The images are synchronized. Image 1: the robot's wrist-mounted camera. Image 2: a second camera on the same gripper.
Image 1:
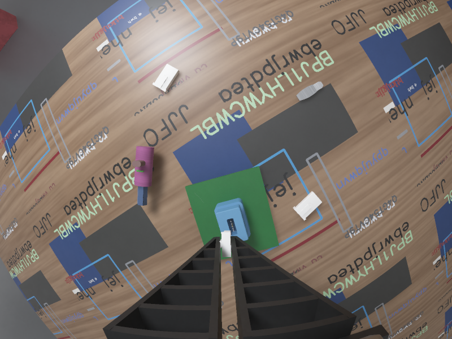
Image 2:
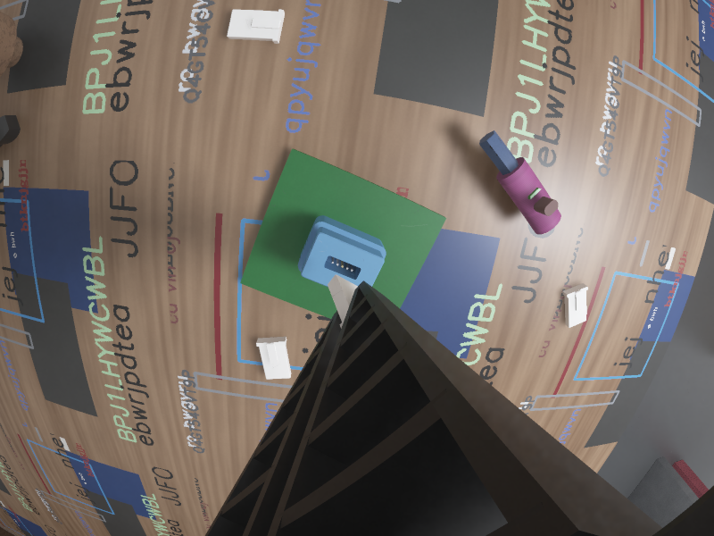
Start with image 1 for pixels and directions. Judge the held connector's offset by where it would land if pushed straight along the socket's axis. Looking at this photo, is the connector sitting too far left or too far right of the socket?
It's sitting too far left.
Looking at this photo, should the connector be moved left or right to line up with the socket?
It should be moved right.
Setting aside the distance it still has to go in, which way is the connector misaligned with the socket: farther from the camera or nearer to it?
Farther
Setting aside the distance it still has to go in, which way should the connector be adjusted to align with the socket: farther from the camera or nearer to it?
Nearer
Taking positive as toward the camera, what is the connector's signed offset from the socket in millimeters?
-0.6 mm
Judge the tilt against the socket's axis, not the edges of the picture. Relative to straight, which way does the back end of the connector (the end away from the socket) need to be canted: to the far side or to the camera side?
Far side
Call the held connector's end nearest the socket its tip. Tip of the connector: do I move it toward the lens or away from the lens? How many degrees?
Toward the lens, 17°
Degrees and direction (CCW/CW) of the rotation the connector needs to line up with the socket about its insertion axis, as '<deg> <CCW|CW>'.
13 CCW
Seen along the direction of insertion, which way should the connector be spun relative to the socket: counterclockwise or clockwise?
It should be spun counterclockwise.
